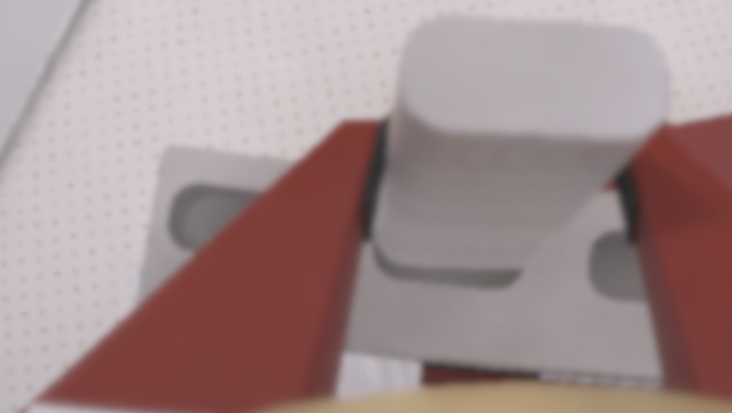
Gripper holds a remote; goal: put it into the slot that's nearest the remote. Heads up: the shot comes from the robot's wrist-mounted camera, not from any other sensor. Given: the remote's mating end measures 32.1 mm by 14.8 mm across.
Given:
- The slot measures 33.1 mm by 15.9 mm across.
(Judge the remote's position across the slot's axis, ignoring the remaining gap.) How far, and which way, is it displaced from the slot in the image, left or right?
3 mm right

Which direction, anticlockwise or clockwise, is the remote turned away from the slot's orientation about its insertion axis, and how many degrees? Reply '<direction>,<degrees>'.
anticlockwise,5

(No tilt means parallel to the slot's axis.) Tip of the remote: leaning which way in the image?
Left

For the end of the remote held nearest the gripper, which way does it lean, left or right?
right

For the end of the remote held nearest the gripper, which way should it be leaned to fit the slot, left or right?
left

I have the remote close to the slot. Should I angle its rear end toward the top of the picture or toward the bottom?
Bottom

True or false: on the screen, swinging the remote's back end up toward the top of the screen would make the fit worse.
True
